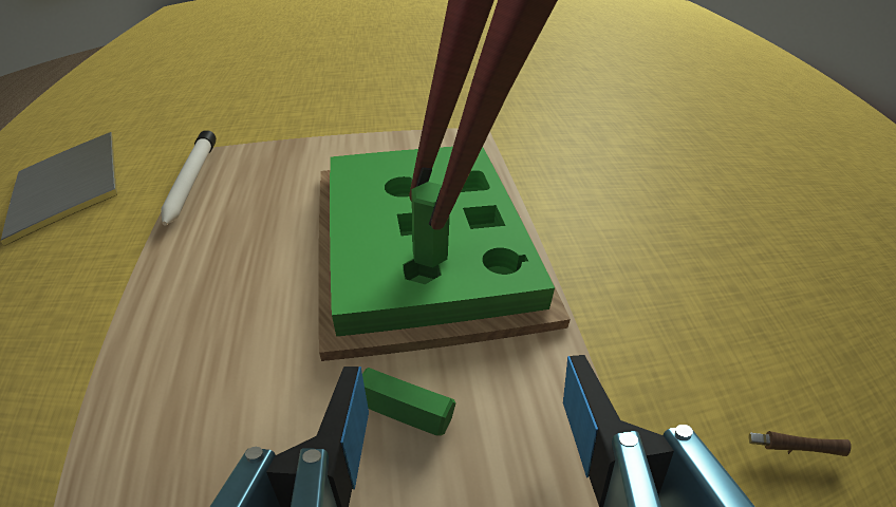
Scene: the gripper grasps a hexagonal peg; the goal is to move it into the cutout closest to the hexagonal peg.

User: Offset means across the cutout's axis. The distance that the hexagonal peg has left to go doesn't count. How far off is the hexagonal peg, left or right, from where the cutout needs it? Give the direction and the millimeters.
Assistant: 3.3 mm right

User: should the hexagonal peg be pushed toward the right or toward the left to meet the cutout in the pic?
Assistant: toward the left

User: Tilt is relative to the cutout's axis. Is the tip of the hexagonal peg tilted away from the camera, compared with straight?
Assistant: Yes

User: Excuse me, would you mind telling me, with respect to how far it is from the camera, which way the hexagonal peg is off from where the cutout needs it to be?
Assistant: Too far from the camera

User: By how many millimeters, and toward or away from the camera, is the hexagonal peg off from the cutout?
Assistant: 7.8 mm away from the camera.
